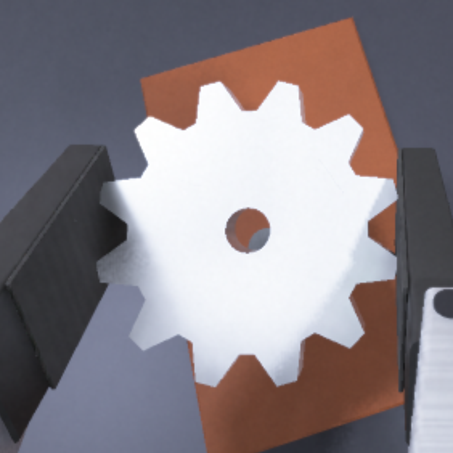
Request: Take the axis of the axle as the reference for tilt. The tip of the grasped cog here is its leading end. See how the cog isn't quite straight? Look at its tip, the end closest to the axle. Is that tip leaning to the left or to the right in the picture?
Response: Left
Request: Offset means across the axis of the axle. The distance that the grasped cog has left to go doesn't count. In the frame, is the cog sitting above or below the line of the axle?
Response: Above
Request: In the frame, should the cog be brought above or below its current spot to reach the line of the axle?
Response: Below
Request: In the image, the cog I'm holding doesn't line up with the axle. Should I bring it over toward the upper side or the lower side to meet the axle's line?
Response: lower
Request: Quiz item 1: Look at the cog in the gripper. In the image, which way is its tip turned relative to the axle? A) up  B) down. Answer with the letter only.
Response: A
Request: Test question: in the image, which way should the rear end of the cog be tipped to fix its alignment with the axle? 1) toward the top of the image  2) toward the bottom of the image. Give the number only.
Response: 1
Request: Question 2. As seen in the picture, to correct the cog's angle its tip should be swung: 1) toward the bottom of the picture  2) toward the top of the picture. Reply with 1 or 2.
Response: 1
